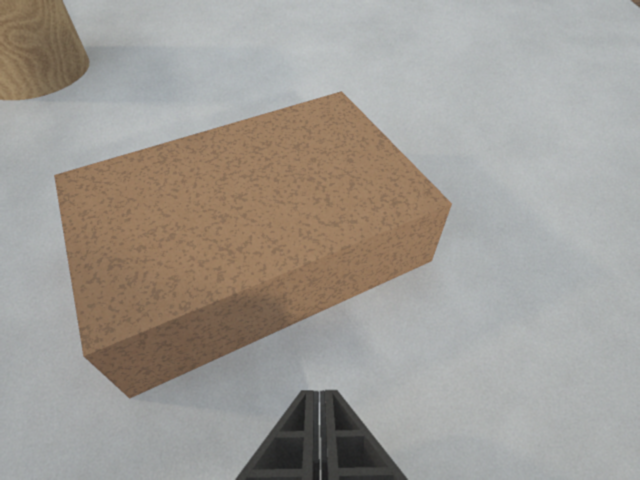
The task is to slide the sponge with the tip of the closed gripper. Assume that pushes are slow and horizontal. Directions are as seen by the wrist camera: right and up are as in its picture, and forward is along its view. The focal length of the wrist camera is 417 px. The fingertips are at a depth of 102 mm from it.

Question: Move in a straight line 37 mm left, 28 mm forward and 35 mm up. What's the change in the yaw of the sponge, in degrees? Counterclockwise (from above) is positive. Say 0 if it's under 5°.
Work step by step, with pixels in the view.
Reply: The push goes from (319, 420) to (200, 269).
In the view, it goes mostly up.
The center of mass is at (252, 220).
The push's line passes left of the center of mass.
Pushing up, left of the center of mass, turns it clockwise.
Answer: -22
